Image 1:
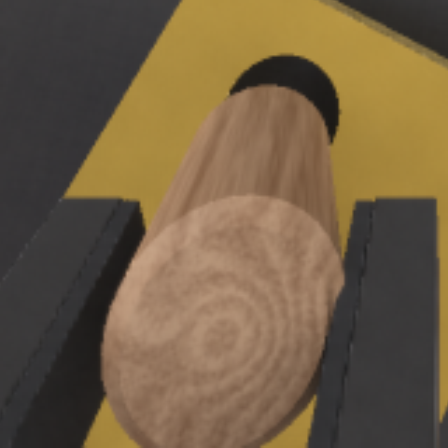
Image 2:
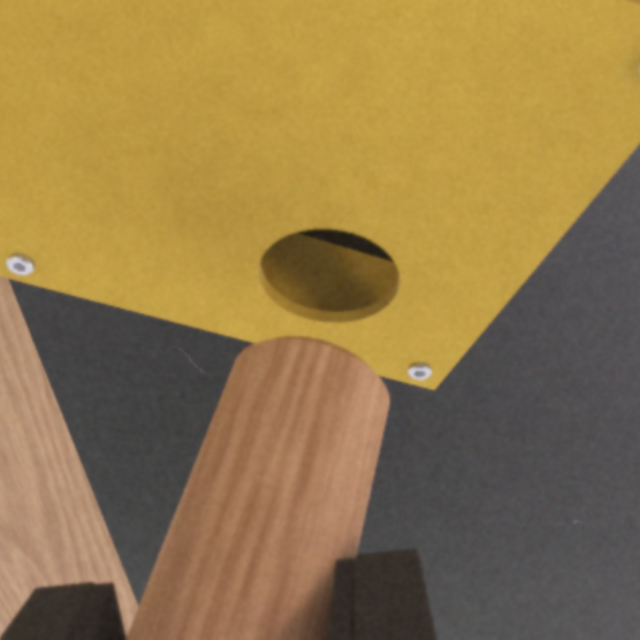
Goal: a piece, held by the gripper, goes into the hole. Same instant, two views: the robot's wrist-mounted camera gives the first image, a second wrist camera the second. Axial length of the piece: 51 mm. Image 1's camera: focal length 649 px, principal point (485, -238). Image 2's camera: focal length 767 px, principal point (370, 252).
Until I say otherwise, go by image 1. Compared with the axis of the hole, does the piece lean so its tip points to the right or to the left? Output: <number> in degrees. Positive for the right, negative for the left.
-9
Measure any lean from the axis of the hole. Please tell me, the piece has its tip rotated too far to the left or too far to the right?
Too far to the left.
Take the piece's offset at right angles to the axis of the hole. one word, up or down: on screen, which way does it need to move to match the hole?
up
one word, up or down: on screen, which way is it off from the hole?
down
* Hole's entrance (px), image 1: (280, 116)
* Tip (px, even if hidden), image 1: (260, 155)
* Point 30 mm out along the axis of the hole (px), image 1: (243, 173)
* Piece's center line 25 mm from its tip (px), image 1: (248, 220)
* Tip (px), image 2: (314, 376)
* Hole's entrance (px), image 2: (329, 278)
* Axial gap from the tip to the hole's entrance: 19.6 mm
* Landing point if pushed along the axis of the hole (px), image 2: (326, 275)
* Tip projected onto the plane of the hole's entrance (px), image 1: (282, 121)
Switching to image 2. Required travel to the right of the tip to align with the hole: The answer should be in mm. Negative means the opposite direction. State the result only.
0.5
